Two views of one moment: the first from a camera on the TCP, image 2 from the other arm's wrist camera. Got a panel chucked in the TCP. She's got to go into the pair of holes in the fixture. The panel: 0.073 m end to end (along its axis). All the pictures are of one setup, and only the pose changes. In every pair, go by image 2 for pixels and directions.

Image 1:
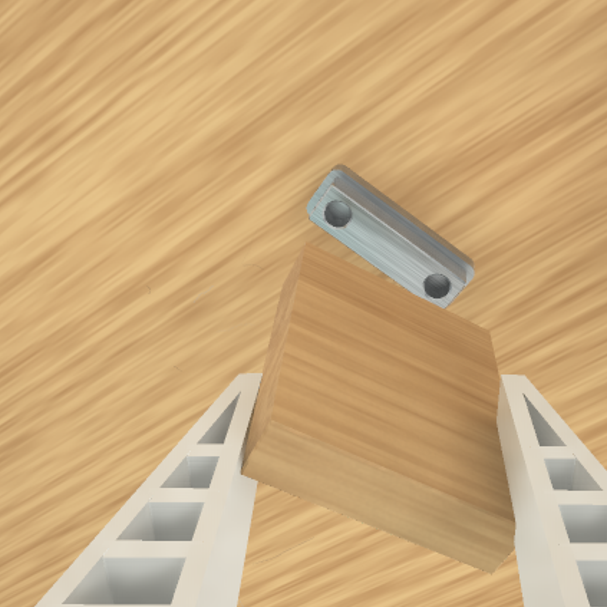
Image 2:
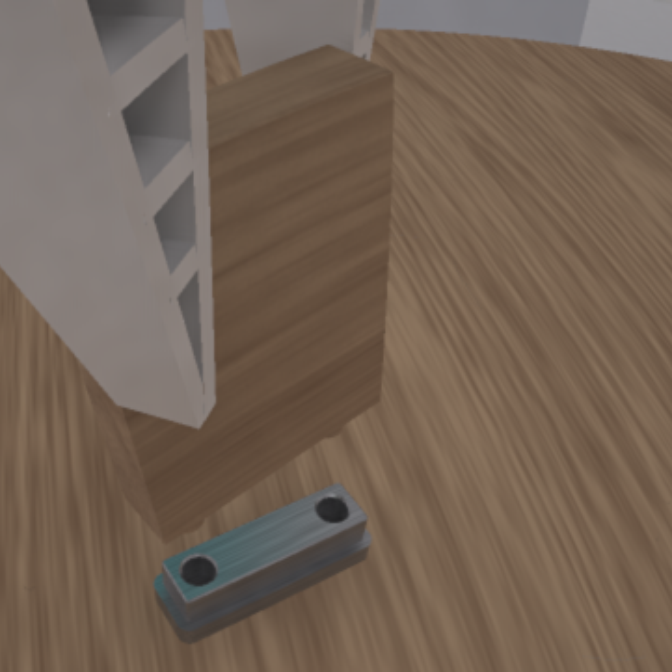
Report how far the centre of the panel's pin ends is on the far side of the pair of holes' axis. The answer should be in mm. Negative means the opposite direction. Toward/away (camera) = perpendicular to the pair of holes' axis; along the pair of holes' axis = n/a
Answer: -1.7
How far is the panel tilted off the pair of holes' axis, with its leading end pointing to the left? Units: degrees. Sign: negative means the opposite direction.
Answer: -6
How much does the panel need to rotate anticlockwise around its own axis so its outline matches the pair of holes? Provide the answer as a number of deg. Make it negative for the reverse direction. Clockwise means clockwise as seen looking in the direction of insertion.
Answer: -7
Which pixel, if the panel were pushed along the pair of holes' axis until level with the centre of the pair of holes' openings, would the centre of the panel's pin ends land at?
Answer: [254, 543]

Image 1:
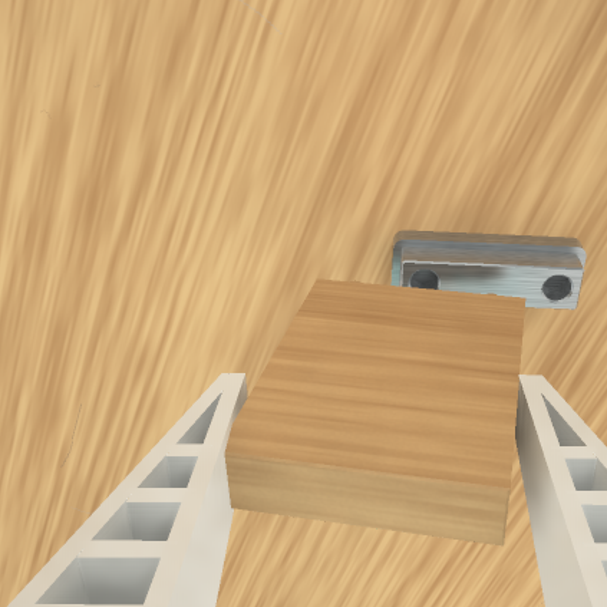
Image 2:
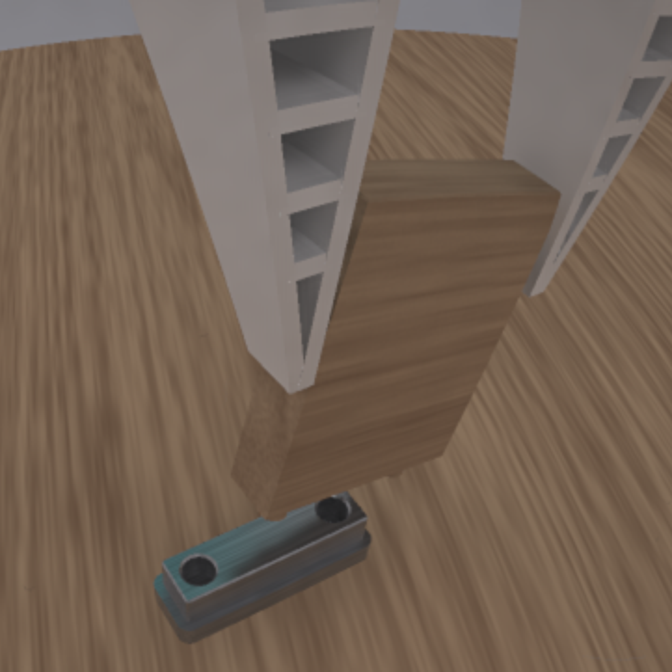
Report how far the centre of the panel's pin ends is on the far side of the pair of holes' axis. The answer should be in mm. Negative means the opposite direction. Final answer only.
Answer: 11.7
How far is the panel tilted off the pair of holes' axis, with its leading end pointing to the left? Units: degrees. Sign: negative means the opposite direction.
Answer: 9
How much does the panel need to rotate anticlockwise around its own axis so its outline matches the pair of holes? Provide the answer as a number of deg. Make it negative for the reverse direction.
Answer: -2
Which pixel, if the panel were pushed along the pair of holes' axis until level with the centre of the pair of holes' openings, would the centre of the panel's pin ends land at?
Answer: [330, 503]

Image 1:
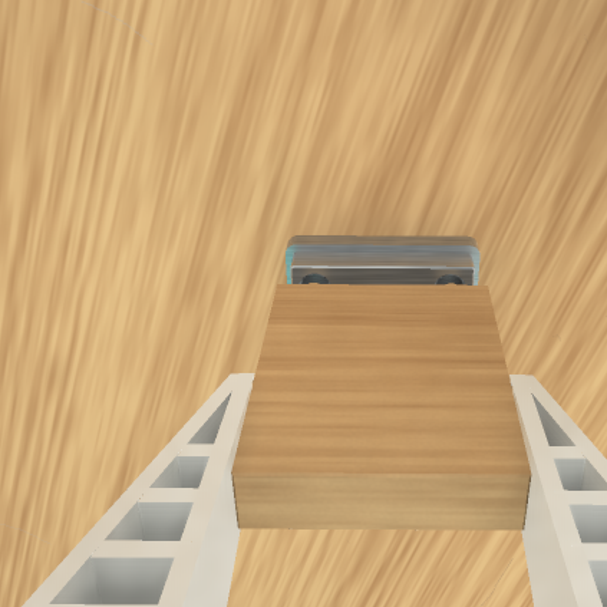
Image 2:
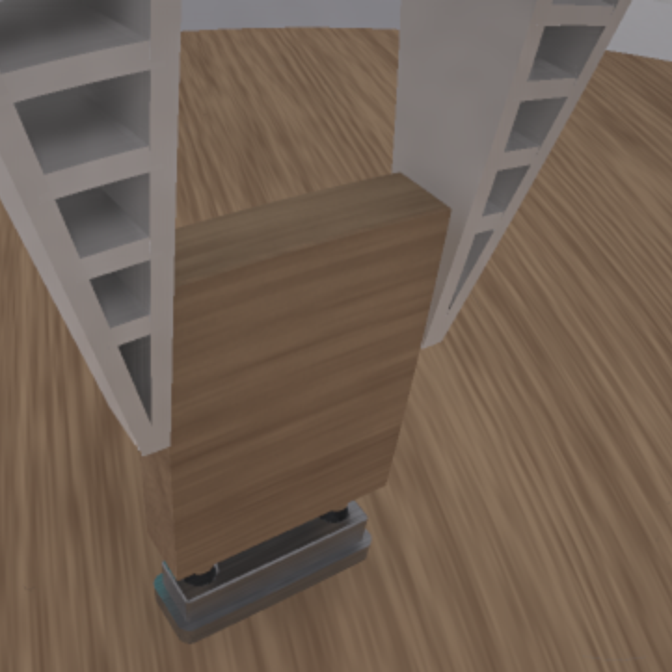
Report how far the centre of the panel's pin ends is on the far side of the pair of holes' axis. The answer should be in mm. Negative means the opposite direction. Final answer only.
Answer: 0.0
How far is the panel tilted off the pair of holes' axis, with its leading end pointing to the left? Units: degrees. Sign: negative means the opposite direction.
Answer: 0
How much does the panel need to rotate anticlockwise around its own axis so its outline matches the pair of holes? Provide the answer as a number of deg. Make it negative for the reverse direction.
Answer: 0
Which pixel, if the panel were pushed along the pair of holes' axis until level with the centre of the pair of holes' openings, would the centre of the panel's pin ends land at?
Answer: [267, 538]
